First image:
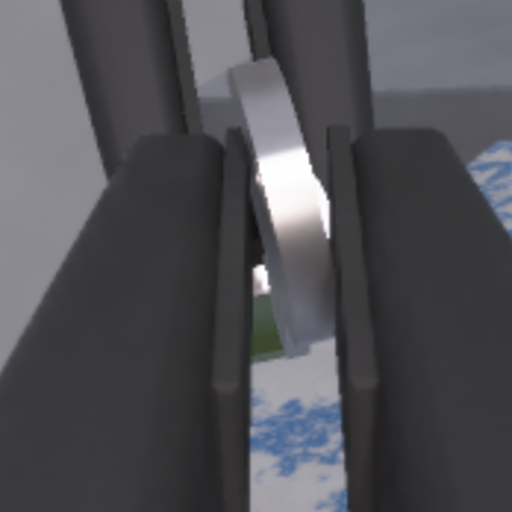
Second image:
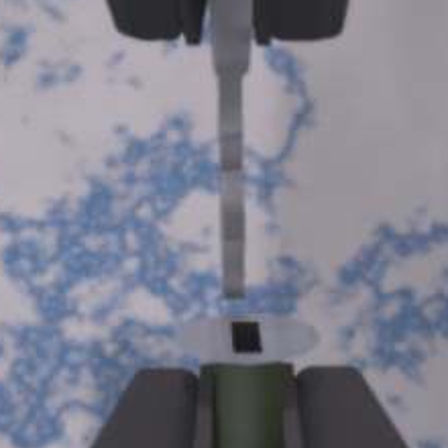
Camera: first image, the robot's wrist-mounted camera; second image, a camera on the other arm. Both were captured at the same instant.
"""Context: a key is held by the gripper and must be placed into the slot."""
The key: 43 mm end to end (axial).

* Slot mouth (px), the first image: [254, 220]
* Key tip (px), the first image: [287, 322]
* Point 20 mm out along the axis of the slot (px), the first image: [249, 154]
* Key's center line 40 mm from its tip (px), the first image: [281, 168]
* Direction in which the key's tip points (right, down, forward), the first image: [-0.02, 0.44, 0.90]
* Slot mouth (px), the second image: [246, 337]
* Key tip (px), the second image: [233, 295]
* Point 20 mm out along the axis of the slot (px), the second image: [243, 129]
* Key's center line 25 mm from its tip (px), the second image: [229, 56]
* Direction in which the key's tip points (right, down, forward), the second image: [0.01, 0.94, 0.35]
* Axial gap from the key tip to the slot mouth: 1.0 mm
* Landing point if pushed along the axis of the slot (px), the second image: [233, 303]
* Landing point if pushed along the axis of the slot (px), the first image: [287, 324]
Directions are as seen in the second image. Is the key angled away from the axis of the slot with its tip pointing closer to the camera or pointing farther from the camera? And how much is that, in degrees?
Farther, 3 deg
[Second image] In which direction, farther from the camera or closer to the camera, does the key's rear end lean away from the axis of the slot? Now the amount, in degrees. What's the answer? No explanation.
Closer, 3 deg
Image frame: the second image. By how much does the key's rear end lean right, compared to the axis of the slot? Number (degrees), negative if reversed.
0
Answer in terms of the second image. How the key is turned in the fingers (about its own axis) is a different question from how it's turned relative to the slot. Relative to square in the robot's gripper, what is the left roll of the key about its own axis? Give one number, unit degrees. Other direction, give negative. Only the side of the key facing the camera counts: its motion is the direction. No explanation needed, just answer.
-13
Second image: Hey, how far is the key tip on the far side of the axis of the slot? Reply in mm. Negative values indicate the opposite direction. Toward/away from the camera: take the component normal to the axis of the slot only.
10.1
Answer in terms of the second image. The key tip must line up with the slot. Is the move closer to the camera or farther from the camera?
Closer
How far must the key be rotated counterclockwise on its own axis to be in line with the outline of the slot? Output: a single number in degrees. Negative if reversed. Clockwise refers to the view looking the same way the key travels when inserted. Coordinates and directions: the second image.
-2
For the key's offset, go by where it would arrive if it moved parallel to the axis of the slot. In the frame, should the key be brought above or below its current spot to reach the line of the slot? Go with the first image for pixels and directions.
Above
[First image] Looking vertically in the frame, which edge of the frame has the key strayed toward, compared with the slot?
The bottom edge
